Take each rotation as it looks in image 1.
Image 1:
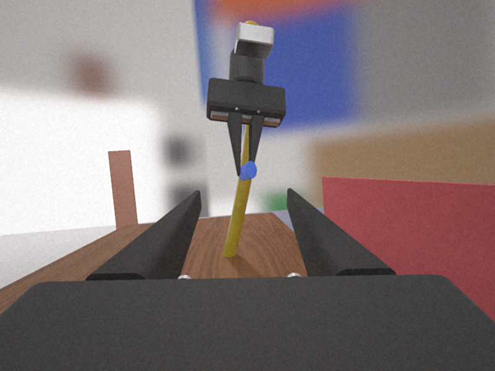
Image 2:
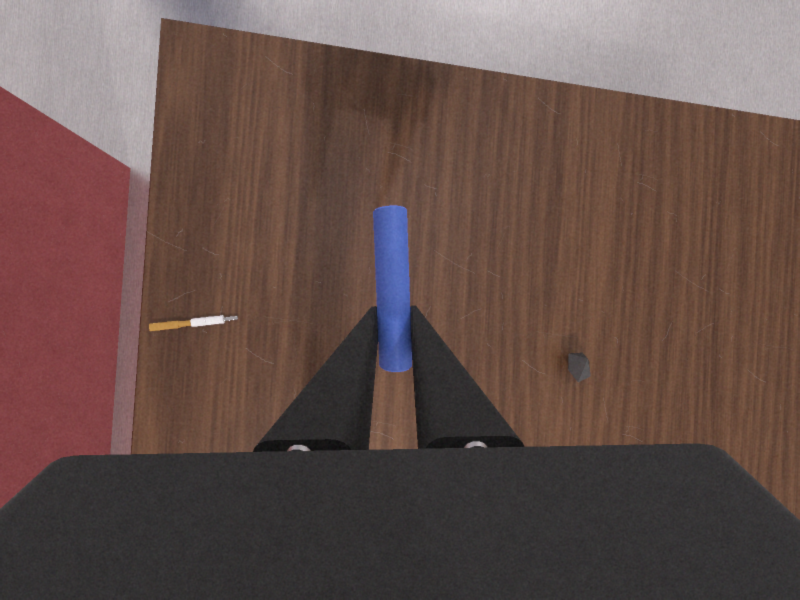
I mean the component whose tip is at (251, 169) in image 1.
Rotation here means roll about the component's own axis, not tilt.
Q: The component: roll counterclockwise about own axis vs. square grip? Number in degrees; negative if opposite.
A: +8.9
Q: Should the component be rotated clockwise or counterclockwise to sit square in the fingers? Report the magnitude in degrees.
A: Clockwise, 8.9 degrees
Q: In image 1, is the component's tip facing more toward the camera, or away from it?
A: Toward
